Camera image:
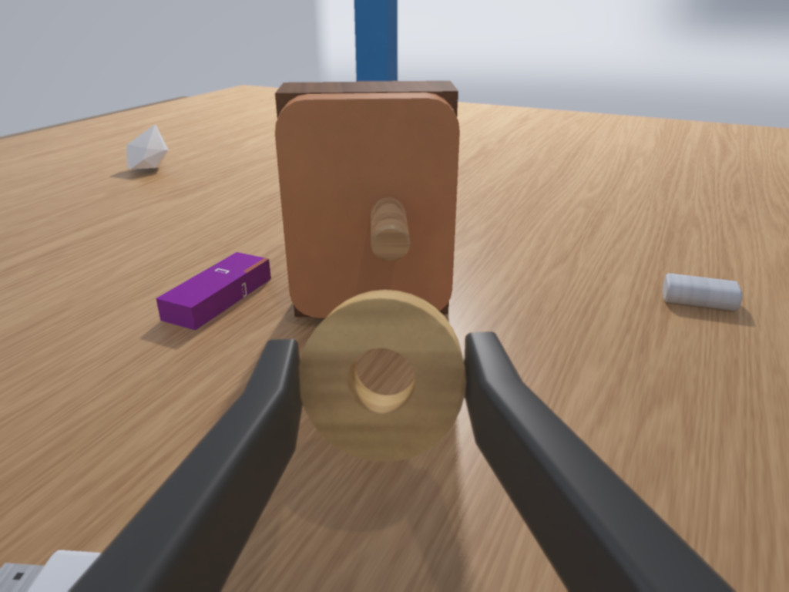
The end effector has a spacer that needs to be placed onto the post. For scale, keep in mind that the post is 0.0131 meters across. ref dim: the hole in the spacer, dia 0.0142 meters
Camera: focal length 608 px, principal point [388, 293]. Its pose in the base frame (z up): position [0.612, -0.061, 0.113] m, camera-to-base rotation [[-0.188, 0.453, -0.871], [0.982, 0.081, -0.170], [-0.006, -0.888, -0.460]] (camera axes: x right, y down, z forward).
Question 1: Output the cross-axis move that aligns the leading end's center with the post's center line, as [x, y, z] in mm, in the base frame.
[-0.7, 3.2, 0.2]
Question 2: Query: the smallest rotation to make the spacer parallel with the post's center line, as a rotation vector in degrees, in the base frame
[-4, 19, 6]
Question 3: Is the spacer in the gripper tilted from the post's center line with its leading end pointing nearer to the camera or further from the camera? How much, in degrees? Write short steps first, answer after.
If it were straight, the spacer would be seen about 34° from end-on
It's seen about 15° from end-on
Its rear end leans 34 - 15 = 19° nearer to the camera, so its leading end points further from the camera
So: 19° further
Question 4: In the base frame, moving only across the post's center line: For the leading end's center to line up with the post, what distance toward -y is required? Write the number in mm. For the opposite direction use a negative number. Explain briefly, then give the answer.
Move to the right ≈ 3.3 mm, along [-0.22, 0.97, 0.05]
Move further from the camera ≈ 0.0 mm, along [-0.01, 0.05, -1.00]
y: 3.3 × 0.97 + 0.0 × 0.05 = 3.2 mm
So: -3.2
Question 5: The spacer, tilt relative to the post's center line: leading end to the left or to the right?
right
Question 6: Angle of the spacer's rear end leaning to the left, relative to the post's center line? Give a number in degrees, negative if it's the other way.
+5
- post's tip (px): [390, 244]
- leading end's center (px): [386, 365]
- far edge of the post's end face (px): [391, 260]
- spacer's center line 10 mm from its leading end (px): [382, 377]
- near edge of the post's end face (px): [389, 228]
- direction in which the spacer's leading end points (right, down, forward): [0.08, -0.13, 0.99]
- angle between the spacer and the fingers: 21°
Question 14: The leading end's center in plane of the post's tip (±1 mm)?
no
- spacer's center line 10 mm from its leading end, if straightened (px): [387, 391]
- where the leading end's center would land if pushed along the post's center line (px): [380, 245]
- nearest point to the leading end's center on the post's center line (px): [400, 364]
